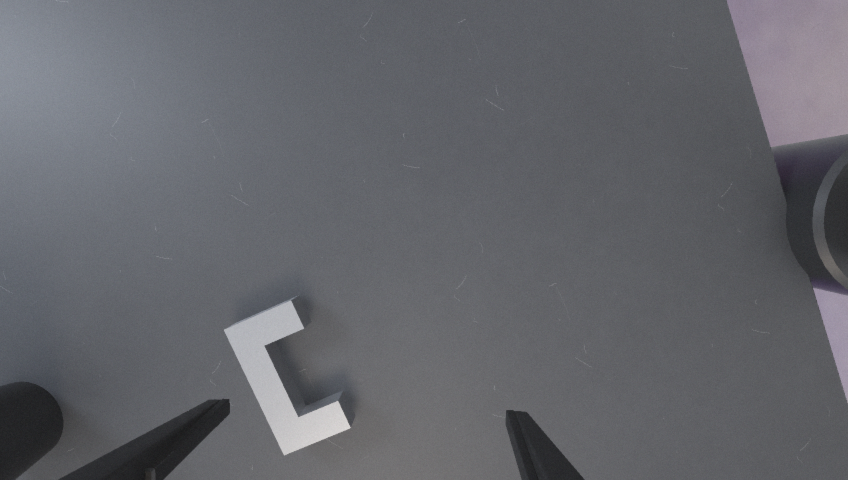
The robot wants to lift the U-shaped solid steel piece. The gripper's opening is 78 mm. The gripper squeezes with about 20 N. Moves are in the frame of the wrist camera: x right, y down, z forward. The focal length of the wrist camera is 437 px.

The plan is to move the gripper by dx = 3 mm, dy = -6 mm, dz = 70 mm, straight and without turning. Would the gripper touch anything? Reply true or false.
false
